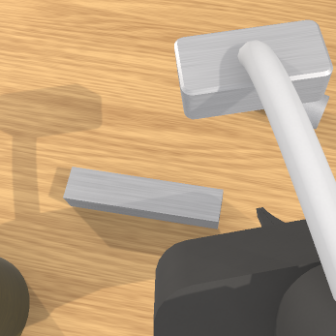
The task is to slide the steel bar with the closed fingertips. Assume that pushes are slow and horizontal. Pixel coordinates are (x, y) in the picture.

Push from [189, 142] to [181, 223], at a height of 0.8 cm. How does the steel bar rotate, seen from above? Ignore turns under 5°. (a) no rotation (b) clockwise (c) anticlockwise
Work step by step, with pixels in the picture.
In the picture, it goes mostly down.
The center of mass is at [145, 198].
The push's line passes right of the center of mass.
Pushing down, right of the center of mass, turns it clockwise.
Answer: b
